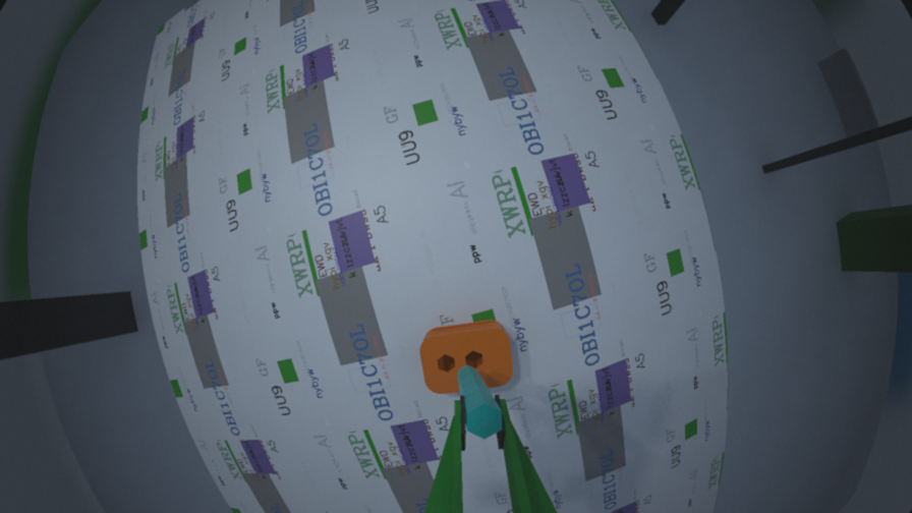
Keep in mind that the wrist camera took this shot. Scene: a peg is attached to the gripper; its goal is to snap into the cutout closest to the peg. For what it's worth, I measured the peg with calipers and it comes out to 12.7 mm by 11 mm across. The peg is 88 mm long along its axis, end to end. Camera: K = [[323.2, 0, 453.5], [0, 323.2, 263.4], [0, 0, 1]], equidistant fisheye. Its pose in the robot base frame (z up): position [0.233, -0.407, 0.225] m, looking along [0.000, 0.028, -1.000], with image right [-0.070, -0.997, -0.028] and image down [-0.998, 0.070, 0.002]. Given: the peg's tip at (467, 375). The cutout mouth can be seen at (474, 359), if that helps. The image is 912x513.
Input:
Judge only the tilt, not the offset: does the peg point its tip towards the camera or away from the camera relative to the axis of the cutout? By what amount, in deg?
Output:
away, 10°
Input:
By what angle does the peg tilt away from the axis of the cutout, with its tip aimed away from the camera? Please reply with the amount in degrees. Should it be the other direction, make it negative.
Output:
10
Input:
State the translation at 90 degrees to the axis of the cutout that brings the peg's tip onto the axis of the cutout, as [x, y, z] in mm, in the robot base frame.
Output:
[0.0, -4.9, 0.0]
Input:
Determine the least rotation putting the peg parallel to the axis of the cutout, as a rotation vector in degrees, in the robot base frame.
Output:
[-4, -10, 0]
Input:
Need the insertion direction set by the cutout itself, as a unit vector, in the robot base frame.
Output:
[0.00, 0.00, -1.00]
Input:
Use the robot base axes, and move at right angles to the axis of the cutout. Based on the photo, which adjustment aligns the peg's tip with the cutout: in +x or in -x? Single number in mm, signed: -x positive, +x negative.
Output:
0.0
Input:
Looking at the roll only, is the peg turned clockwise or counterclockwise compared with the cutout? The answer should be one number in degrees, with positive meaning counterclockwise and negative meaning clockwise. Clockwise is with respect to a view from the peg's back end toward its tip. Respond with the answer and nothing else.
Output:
-8
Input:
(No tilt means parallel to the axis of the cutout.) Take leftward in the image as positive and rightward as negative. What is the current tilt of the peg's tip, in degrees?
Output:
4°
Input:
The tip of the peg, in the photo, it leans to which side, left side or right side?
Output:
left
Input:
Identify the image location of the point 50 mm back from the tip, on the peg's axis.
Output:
(474, 394)
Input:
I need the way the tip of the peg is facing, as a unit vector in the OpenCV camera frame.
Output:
[-0.02, 0.17, 0.98]
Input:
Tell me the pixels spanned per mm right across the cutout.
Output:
1.5
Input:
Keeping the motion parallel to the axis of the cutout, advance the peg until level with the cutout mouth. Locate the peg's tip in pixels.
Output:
(466, 360)
